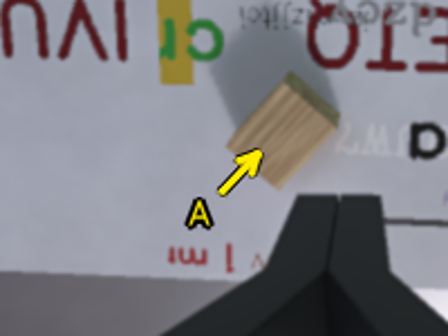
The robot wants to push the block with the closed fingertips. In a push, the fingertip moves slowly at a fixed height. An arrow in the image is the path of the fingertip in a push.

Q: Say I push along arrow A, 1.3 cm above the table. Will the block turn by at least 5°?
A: No
